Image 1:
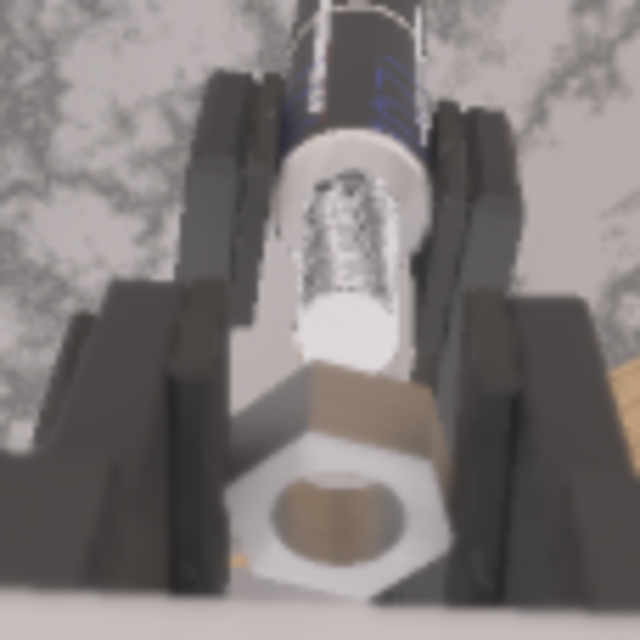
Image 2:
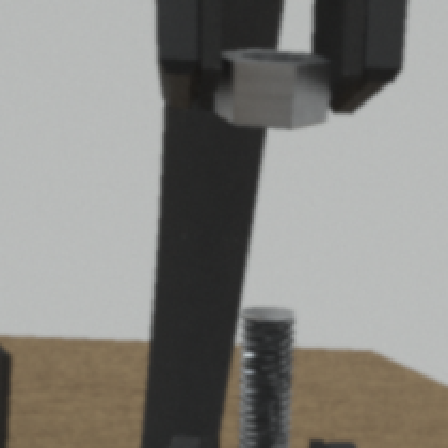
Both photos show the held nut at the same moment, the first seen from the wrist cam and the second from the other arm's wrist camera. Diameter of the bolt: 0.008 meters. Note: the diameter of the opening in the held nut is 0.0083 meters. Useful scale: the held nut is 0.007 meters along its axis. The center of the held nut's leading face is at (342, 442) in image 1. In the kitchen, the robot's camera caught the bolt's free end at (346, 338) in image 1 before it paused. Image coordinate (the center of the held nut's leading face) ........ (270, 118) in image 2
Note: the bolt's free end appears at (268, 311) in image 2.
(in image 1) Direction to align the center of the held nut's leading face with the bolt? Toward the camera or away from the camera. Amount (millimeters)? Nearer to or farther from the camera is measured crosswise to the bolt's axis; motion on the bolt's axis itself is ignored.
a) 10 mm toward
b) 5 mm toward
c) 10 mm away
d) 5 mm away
d
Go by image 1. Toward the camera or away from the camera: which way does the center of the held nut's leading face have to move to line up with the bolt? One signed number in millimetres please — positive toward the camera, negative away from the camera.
-5
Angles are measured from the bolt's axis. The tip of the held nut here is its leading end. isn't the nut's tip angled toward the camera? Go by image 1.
yes
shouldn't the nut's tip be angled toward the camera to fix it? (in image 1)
no
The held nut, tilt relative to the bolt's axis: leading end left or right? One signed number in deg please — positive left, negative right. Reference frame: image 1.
0
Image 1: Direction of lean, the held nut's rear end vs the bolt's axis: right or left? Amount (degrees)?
0°
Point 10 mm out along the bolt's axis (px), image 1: (344, 403)
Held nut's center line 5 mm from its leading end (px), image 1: (339, 498)
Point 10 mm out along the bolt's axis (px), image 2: (270, 234)
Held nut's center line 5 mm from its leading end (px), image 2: (272, 73)
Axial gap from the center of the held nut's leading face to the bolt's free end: 24 mm
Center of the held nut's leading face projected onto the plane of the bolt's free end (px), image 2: (264, 305)
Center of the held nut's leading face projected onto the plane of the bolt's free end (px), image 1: (348, 281)
